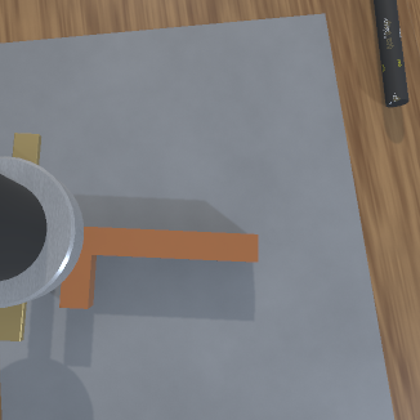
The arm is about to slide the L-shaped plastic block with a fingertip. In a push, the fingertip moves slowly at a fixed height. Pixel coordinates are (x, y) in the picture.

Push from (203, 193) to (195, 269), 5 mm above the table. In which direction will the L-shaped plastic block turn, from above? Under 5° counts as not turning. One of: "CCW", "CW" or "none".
CW
